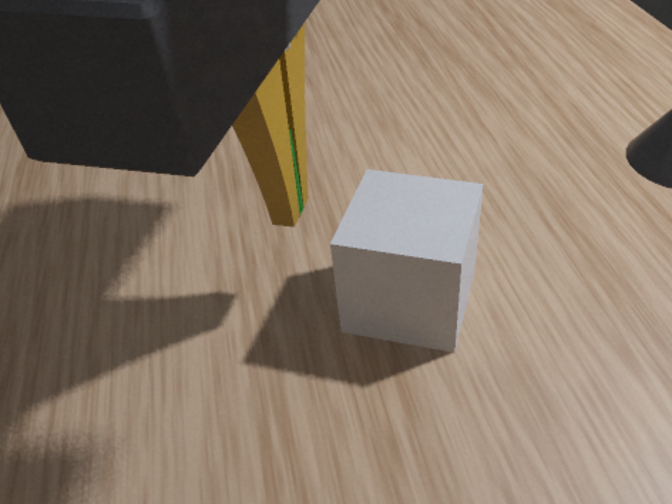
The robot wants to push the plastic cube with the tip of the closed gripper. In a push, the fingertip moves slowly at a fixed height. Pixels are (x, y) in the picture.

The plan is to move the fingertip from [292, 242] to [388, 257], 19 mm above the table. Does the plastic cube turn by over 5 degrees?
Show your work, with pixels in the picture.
In the picture, it goes mostly right.
The center of mass is at [410, 260].
The push's line passes through the center of mass.
Pushing right, through the center of mass, slides it with almost no turn.
Answer: No
